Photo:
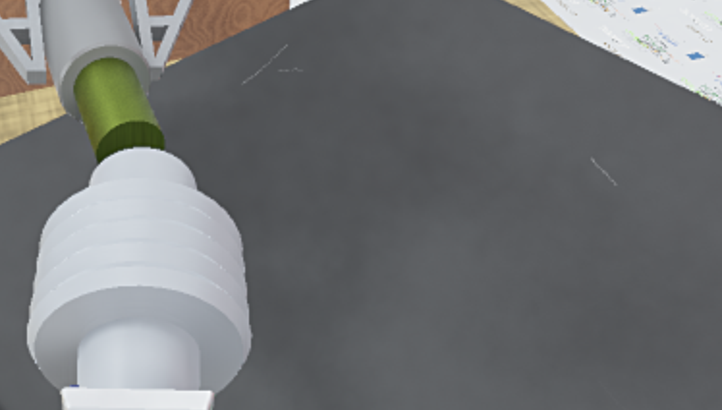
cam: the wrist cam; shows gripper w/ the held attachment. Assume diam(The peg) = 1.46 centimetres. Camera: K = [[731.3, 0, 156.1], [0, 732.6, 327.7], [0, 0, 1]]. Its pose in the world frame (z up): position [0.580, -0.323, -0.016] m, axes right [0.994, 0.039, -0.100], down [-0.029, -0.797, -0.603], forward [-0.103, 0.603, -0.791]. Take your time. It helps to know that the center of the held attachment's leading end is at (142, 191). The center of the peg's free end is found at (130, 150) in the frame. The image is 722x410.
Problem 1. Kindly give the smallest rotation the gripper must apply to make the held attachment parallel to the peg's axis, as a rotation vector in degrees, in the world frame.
[5, 1, 16]

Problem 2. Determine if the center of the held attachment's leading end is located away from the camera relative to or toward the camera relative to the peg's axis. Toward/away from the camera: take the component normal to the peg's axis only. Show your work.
Leading end at (142, 191), peg at (130, 150)
Gap along the axis ≈ 16.6 mm
Pushed straight on, it lands at (120, 135)
Its miss has a component of 18.1 px toward the camera
Scale that way ≈ 3.84 px/mm
Offset = 18.1 / 3.84 = 4.7 mm
Answer: toward

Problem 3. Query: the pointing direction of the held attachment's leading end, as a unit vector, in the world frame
[-0.04, 1.00, -0.04]

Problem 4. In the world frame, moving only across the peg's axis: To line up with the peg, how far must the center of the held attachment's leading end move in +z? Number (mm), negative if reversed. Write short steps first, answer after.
Move right ≈ 0.7 mm, along [0.94, 0.30, 0.17]
Move away from the camera ≈ 4.7 mm, along [0.15, 0.10, -0.98]
z: 0.7 × 0.17 + 4.7 × -0.98 = -4.5 mm
Answer: -4.5

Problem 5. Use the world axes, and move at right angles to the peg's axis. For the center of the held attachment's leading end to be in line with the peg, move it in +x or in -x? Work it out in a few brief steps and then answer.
Move right ≈ 0.7 mm, along [0.94, 0.30, 0.17]
Move away from the camera ≈ 4.7 mm, along [0.15, 0.10, -0.98]
x: 0.7 × 0.94 + 4.7 × 0.15 = 1.4 mm
Answer: +x

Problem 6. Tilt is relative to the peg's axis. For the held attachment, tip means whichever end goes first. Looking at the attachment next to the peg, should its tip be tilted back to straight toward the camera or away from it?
Its tip should be tilted back toward the camera.

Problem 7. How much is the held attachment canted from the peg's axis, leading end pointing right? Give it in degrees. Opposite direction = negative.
+15

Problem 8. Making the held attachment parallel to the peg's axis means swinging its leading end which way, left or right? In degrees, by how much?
left, 15°
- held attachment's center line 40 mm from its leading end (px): (138, 363)
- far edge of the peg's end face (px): (140, 174)
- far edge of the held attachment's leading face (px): (156, 229)
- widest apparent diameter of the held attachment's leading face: 107 px
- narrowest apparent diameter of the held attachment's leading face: 83 px
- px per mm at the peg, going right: 4.9
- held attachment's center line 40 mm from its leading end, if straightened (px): (210, 364)
